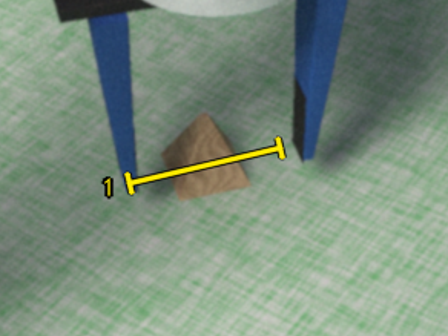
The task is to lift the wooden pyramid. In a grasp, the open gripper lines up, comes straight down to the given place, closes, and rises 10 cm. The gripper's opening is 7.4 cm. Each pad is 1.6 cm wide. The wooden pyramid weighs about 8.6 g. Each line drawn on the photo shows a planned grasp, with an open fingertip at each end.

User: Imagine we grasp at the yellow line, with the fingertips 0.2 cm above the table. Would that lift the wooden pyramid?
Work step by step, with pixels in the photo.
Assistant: Open fingertips: (129, 183) and (280, 147)
Way in: clear.
The fingers overlap it by 3.1 cm from their tips.
Width at the pads: 3.2 cm
Once gripped, the pads press on it about 25° from head-on.
Weight: about 8.6 g
Center of mass: (205, 155), 0.0 cm horizontally from the middle of where it's gripped
The pads can hold that.
Answer: Yes
